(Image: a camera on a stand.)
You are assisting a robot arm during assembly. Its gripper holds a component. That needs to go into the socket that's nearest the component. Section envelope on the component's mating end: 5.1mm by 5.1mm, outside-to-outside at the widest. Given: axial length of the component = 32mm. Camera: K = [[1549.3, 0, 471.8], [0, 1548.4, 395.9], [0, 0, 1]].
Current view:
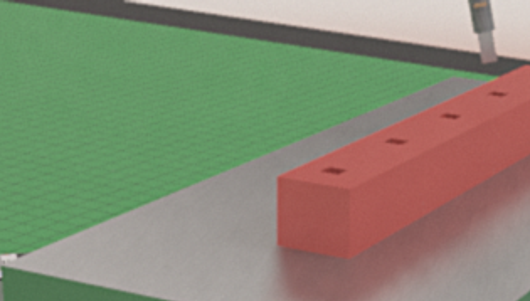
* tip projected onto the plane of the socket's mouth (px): [488, 93]
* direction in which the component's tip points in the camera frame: [0.18, 0.93, 0.31]
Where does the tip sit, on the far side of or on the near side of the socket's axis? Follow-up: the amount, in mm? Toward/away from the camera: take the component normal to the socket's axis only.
Hard to tell from this view: somewhere between 6.0 mm to the near side and 6.0 mm to the far side. I'd look again from closer, or from another side.
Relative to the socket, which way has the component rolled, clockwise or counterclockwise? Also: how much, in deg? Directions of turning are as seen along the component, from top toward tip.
Unclear from this view: somewhere between 11° clockwise and 41° counterclockwise. I'd look again from closer, or from another side.
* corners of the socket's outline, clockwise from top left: [486, 94], [493, 91], [508, 93], [502, 96]
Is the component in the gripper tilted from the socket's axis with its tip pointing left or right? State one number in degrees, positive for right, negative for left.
13
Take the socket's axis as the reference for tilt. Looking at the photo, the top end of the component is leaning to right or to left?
left
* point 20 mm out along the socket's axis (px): [500, 34]
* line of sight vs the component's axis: 84°
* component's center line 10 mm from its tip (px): [484, 31]
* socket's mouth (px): [497, 94]
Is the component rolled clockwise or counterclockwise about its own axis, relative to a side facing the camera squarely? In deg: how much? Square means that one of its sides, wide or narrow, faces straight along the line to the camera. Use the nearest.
Can't tell exactly from this view: somewhere between 43° clockwise and 9° counterclockwise. A closer look or another angle would help.
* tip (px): [489, 61]
